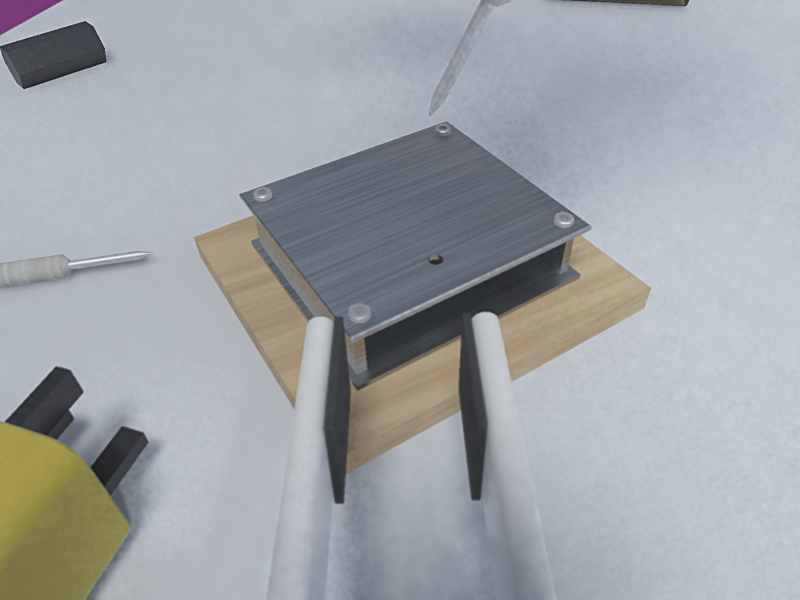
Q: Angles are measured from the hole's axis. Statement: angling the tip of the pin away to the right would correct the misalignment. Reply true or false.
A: true
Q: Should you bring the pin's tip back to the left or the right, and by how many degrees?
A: The right, 26°
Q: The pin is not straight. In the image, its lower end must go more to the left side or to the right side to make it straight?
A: right
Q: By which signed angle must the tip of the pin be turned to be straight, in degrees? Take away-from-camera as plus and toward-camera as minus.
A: +8°
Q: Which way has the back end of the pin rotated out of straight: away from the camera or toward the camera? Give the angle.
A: Away from the camera, 8°
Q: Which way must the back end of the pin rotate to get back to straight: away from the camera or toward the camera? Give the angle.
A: Toward the camera, 8°
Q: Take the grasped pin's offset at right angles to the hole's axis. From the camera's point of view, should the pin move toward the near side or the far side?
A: Toward the near side.
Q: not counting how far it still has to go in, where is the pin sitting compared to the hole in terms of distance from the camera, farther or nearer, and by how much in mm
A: farther, 2.9 mm
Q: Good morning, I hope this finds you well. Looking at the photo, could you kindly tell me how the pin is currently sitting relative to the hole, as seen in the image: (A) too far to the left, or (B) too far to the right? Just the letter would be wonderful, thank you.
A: A
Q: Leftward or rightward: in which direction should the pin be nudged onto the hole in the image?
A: Rightward
